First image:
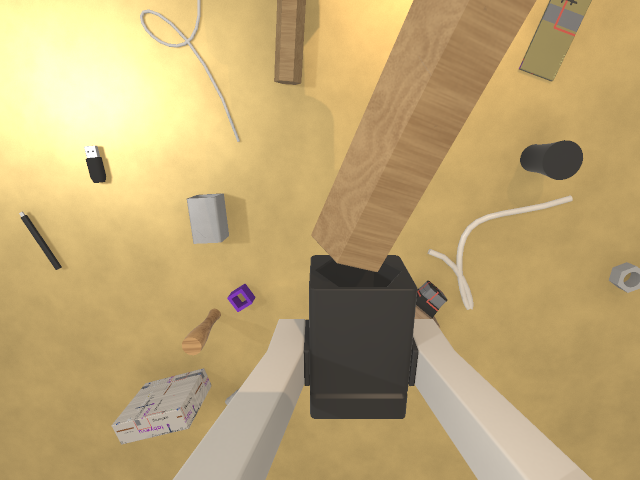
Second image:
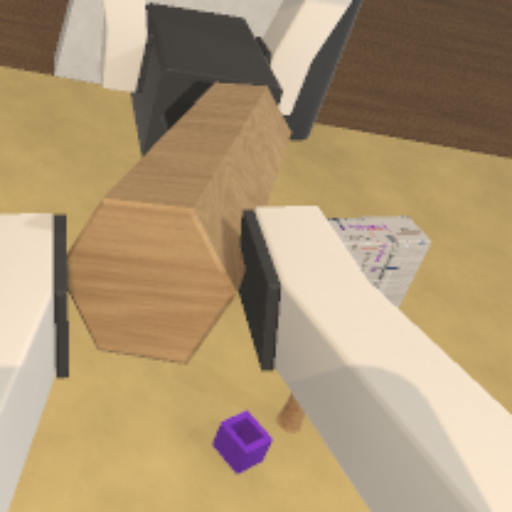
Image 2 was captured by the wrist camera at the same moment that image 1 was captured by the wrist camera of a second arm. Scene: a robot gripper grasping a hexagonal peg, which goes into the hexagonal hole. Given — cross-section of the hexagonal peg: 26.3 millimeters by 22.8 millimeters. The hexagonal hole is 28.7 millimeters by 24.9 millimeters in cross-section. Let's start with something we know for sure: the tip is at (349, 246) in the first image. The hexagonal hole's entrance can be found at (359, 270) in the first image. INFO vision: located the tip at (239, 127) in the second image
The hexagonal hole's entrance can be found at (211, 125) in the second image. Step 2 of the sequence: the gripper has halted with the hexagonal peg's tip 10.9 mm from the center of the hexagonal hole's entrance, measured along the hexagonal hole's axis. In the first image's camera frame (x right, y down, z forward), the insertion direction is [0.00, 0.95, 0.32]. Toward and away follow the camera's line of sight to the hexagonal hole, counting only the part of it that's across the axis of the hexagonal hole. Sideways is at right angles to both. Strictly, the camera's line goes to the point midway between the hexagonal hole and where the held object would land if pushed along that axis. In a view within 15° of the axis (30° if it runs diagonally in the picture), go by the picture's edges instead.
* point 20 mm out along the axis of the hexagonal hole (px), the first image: (361, 213)
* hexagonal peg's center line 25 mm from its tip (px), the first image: (384, 176)
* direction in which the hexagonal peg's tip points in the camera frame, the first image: [-0.36, 0.79, 0.50]
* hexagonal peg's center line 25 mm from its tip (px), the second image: (226, 148)
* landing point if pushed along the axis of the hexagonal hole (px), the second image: (231, 107)
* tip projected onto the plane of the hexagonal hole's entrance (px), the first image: (348, 277)
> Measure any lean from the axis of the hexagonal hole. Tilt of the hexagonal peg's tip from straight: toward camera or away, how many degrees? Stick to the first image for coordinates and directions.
Away, 11°
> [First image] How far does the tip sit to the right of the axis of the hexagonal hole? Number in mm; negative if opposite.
-3
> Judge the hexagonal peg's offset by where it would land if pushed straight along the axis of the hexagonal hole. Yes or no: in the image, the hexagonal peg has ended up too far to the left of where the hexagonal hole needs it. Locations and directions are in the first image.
Yes
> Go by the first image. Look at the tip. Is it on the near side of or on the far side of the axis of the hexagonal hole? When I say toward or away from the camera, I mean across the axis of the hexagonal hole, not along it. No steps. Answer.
near side
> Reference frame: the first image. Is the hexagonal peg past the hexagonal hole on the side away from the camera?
No
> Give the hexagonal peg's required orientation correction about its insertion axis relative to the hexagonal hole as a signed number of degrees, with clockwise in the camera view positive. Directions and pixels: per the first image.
11°
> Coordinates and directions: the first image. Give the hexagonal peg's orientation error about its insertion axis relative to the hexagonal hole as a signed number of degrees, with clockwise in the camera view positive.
-11°
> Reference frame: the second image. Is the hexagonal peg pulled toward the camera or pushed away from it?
pulled
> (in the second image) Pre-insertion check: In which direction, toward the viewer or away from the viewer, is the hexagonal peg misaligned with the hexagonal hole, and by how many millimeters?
Toward the viewer, 3 mm
